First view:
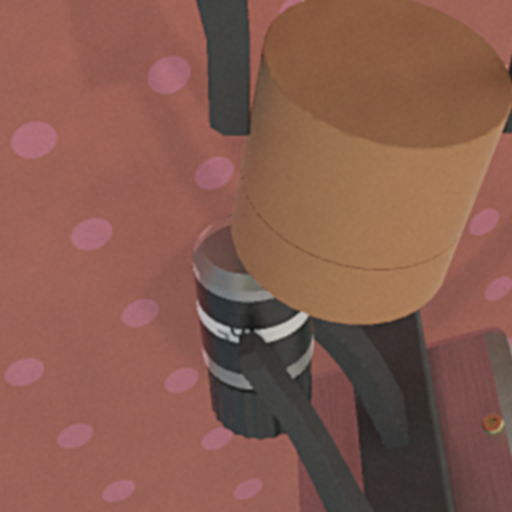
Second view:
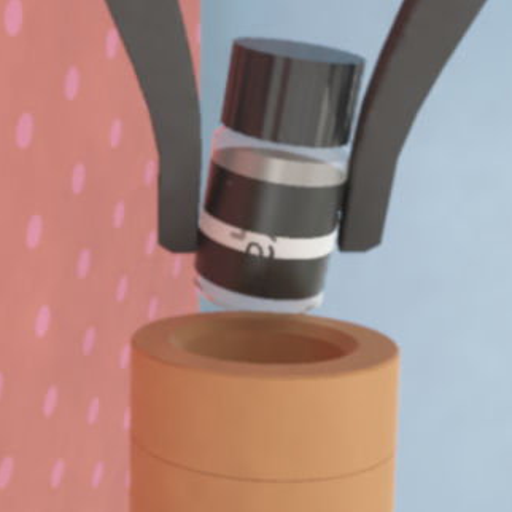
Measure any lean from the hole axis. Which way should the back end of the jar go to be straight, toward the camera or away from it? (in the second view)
Away from the camera, by 10°.
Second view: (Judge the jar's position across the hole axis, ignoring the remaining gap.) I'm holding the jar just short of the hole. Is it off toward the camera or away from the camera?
It's off away from the camera.
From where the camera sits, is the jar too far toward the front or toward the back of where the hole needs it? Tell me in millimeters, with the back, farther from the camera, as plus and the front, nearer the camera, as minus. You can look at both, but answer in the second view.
+14.9 mm
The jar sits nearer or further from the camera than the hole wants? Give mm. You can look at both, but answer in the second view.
Further, 14.9 mm.
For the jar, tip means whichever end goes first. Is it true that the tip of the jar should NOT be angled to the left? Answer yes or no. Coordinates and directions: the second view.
yes
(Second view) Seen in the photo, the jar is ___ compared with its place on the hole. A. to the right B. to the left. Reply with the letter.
B
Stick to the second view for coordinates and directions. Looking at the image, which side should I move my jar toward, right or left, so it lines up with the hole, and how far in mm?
Right, 1.4 mm
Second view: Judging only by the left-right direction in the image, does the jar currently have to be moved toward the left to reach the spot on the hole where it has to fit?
No
